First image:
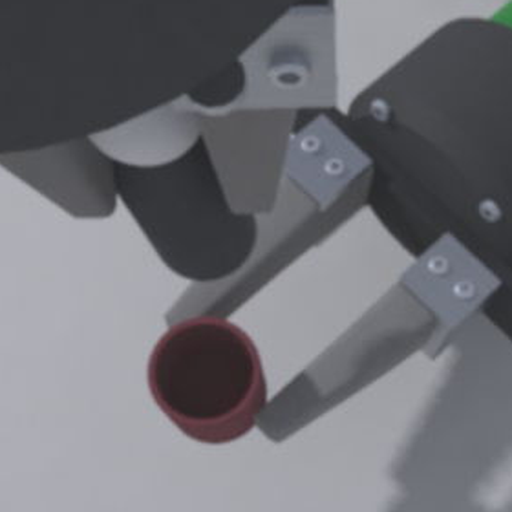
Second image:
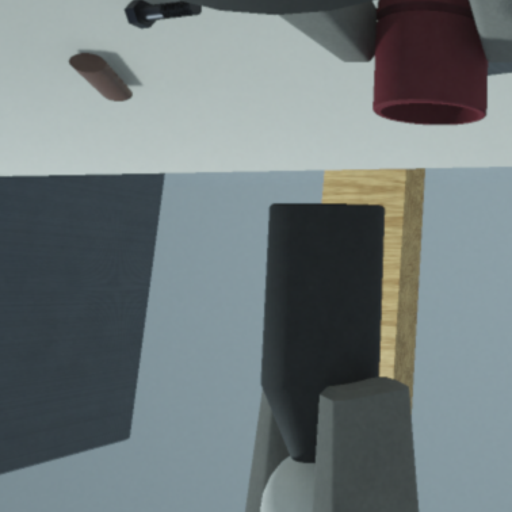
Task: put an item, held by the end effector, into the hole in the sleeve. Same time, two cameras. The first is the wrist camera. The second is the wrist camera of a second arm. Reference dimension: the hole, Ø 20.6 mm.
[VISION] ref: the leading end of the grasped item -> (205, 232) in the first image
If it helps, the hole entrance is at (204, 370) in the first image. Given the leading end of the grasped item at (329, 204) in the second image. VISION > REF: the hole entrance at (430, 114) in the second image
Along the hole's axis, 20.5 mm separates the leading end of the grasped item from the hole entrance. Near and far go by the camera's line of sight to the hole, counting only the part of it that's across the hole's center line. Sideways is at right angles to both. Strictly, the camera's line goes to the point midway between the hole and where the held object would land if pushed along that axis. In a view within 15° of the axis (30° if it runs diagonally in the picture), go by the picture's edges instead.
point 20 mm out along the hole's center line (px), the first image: (190, 346)
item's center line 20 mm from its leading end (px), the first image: (185, 190)
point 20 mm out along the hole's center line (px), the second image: (427, 208)
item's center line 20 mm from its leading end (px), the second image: (324, 317)
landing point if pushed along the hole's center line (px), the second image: (334, 94)
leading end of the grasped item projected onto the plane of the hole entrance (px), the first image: (217, 269)

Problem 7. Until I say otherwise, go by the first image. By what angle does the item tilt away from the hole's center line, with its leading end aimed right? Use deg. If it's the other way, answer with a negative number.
3.0

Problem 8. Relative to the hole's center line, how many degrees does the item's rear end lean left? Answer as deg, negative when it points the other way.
3.0

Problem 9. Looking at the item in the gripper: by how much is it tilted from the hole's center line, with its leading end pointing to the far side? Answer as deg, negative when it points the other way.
0.8

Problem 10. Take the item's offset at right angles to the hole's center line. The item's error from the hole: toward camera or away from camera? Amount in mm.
Away from camera, 19.7 mm.

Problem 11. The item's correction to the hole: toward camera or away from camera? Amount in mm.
Toward camera, 19.7 mm.
